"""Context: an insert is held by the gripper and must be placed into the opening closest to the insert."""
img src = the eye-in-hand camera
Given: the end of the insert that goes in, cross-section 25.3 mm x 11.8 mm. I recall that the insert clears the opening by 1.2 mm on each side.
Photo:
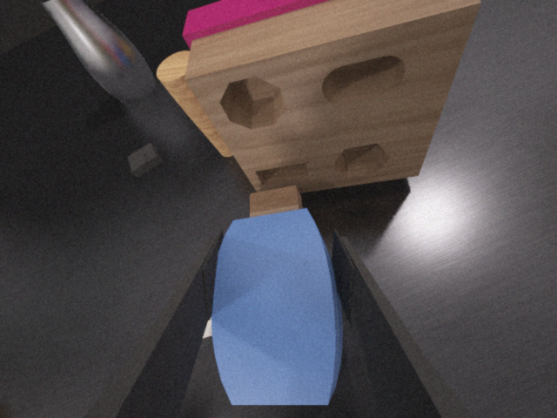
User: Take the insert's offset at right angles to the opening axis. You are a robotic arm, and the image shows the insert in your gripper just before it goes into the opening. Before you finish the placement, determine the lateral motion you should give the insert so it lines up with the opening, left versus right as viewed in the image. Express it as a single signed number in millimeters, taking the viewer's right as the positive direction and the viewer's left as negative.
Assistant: +4.2 mm

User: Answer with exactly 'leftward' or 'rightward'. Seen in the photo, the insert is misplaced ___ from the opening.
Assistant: leftward

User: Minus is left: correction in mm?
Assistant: 4.2 mm

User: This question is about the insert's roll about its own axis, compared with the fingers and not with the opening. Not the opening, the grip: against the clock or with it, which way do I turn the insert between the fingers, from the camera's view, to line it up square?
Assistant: with

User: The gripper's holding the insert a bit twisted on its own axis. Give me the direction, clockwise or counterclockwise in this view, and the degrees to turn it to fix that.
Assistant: Clockwise, 16°

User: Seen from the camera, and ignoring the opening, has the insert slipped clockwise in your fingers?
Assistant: No

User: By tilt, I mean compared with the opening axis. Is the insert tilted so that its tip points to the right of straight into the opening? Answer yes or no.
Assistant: no

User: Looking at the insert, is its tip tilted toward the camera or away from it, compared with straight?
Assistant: toward

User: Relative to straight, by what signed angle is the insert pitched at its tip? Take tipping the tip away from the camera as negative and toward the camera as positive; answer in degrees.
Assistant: +3°
